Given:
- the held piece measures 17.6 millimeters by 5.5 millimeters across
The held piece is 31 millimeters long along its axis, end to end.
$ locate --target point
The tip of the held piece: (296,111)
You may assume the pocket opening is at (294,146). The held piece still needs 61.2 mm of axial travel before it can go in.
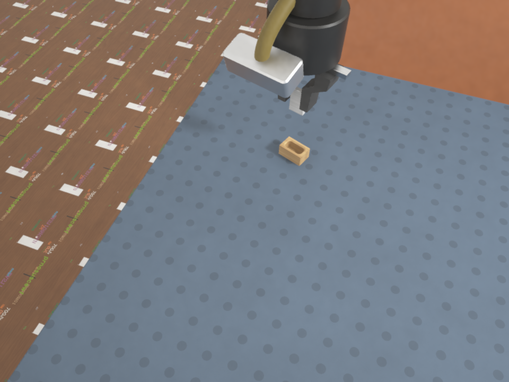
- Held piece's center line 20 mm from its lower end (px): (298,97)
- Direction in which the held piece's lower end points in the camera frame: [-0.02, 0.61, 0.80]
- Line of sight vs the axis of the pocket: 43°
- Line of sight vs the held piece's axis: 48°
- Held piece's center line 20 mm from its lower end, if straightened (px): (298,97)
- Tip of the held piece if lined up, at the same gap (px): (299,109)
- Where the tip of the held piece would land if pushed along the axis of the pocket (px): (292,149)

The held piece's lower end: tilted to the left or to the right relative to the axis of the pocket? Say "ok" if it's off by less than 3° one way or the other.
ok

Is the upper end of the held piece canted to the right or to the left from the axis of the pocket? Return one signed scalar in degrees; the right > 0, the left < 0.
0

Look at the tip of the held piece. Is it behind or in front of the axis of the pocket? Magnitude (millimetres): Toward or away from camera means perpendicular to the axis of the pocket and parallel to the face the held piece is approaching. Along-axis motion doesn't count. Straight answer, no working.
In front, 4.0 mm

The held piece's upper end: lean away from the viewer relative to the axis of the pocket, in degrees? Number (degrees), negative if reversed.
0
